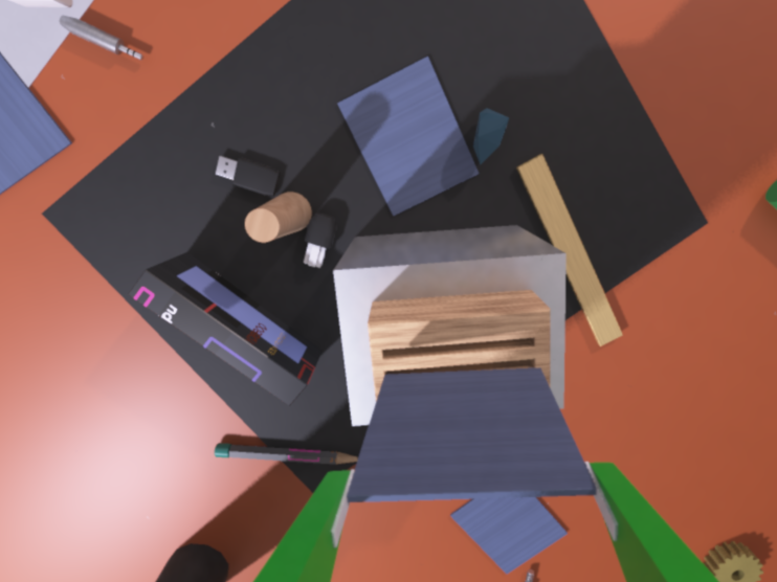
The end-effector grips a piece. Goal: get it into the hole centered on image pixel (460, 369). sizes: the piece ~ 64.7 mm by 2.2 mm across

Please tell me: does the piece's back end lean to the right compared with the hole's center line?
no
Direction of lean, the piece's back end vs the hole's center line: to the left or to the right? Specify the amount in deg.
5 deg left
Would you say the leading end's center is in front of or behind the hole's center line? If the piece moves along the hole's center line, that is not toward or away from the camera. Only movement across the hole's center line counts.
in front
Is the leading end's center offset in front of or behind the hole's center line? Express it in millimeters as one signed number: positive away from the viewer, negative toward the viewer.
-4.3
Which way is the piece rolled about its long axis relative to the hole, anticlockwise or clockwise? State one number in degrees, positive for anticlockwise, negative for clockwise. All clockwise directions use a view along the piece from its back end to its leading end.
0
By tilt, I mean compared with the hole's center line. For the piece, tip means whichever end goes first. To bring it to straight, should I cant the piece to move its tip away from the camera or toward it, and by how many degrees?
Tip toward the camera, 2°
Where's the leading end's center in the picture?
(462, 373)
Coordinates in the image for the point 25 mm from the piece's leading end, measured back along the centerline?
(463, 400)
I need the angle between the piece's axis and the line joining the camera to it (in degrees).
23
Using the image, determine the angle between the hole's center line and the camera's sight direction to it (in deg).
25
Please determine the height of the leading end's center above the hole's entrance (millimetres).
13.2
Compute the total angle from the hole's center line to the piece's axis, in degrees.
5
